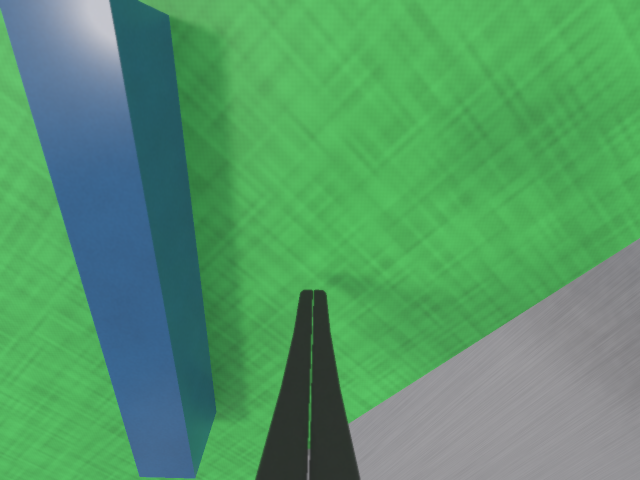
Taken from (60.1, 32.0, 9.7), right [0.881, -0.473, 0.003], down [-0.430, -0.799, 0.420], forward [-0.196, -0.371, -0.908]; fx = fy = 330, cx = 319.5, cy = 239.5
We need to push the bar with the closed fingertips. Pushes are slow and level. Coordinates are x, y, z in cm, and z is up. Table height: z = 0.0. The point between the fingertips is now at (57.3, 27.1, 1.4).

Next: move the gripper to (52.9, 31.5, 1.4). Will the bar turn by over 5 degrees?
Yes.

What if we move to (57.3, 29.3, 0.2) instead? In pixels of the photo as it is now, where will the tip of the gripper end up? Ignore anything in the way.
(279, 218)

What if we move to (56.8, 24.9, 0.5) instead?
(330, 331)
